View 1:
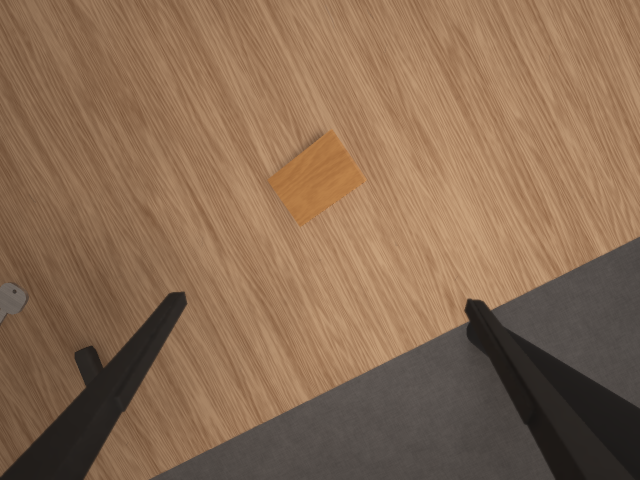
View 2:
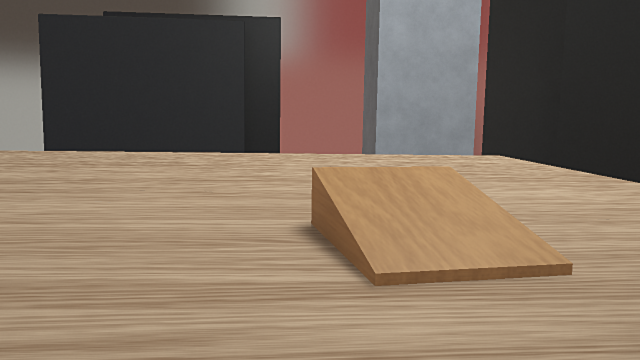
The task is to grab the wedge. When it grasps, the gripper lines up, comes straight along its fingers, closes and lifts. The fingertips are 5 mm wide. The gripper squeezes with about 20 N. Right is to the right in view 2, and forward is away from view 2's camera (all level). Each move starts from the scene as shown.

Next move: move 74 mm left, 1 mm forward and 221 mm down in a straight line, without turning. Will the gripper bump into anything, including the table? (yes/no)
yes

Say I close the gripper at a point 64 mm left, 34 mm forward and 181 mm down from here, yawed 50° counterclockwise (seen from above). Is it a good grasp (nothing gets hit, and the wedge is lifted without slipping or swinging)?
No

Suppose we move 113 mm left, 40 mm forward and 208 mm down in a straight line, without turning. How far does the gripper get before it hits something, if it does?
About 227 mm

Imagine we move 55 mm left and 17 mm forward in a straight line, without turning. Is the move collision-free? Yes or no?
Yes
